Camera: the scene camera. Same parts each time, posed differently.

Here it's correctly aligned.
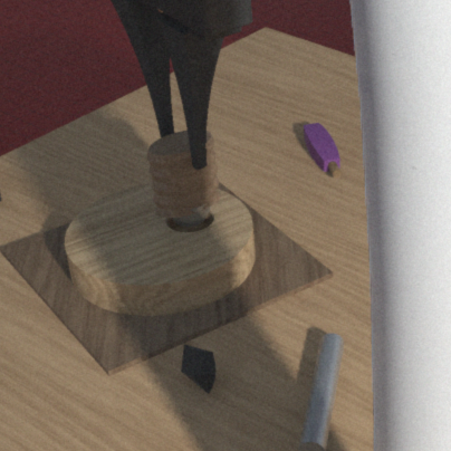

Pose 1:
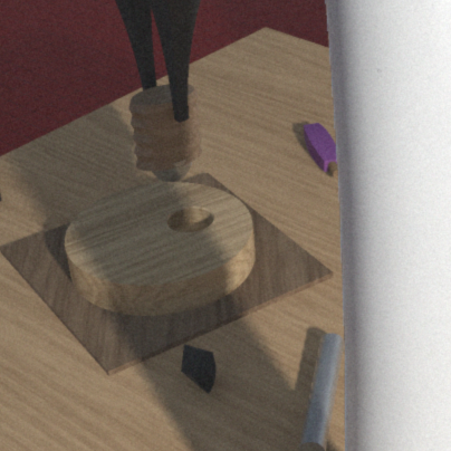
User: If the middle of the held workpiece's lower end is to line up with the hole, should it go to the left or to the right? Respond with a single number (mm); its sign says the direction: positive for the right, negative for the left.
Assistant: 7.2
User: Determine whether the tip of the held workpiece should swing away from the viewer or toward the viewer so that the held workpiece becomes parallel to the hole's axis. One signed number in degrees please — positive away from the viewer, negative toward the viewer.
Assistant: 1.8
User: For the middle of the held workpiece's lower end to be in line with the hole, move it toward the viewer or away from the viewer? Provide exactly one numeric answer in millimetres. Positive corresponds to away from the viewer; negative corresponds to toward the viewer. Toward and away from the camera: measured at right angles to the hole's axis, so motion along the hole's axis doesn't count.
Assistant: -13.8
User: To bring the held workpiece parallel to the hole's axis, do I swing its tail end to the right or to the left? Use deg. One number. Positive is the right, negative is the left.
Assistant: -1.5

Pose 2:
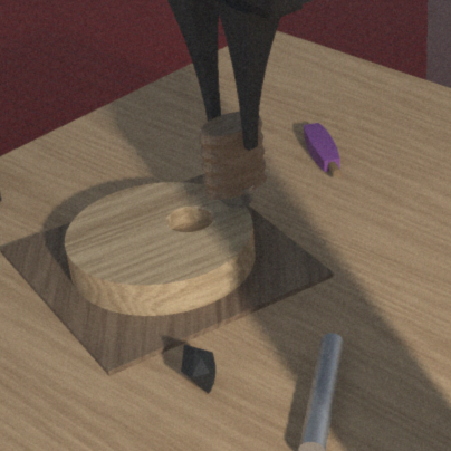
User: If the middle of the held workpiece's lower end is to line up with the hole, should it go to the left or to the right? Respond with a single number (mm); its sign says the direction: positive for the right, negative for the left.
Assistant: -28.1
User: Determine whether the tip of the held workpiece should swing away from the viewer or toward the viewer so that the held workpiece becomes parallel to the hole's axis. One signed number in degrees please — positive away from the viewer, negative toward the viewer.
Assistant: 0.1
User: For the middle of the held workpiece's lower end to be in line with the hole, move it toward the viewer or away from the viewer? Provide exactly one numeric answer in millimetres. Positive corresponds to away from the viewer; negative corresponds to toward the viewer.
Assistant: -6.3
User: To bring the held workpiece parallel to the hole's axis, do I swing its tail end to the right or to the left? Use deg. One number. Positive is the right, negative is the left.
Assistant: 0.1

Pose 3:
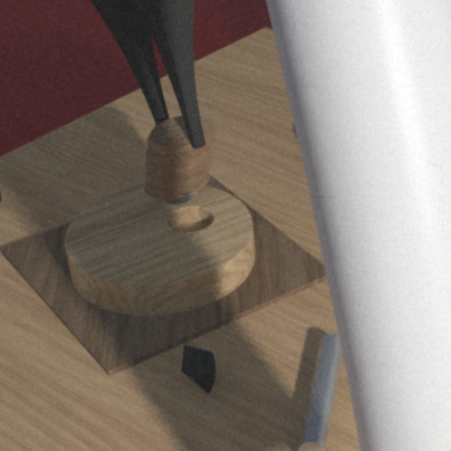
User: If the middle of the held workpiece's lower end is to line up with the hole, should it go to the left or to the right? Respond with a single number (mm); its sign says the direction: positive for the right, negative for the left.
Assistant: 6.2
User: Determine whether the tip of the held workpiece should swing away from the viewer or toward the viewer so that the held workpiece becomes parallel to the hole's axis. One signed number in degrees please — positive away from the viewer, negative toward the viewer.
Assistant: -15.7
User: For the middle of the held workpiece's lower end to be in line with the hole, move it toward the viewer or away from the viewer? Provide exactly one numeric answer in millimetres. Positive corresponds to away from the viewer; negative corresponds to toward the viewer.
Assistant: -12.0
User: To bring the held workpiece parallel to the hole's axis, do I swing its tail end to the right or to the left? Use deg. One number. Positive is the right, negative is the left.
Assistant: -9.0

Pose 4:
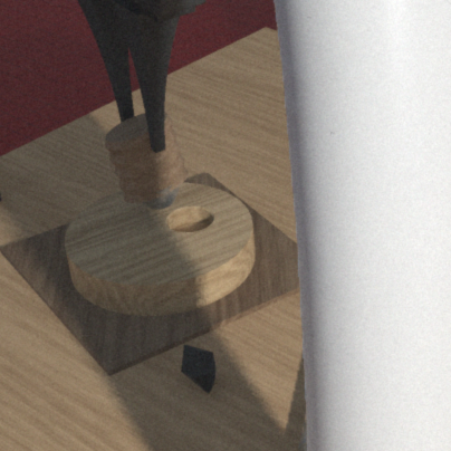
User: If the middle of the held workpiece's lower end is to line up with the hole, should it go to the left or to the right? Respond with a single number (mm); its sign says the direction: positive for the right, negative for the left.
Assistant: 14.6
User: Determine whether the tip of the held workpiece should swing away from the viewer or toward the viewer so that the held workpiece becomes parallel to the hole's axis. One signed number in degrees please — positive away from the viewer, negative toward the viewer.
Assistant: -0.8
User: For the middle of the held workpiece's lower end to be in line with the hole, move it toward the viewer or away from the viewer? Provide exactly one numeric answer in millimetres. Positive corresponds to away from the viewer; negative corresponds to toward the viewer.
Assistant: -8.5
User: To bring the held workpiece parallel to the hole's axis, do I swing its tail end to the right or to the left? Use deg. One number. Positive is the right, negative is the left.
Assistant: 8.5

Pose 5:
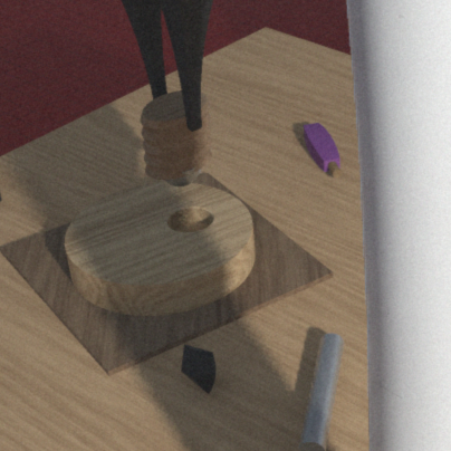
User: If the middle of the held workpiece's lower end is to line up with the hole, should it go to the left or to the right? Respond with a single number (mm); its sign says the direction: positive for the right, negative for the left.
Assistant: 2.6
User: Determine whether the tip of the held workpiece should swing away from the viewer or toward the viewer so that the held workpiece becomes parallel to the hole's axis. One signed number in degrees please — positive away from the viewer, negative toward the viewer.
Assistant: -10.4
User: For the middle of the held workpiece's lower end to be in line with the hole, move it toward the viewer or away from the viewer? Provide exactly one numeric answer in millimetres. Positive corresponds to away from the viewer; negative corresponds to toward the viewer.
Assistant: -4.5
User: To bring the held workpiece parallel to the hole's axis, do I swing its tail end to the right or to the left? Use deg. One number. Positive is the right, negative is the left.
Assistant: -2.6

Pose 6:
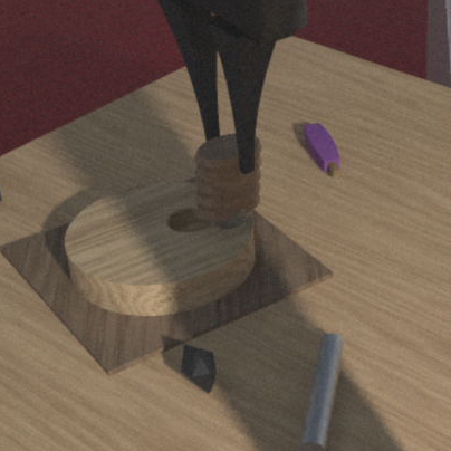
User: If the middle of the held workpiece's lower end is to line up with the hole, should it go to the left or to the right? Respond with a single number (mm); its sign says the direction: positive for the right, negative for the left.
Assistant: -21.1
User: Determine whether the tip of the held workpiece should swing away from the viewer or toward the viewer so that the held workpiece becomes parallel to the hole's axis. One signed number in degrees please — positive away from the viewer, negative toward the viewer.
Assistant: -4.2
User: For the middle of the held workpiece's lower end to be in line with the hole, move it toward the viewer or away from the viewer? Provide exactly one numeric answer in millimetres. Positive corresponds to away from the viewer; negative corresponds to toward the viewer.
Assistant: 7.2
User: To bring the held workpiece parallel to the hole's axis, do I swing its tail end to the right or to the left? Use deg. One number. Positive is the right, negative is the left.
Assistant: -5.3
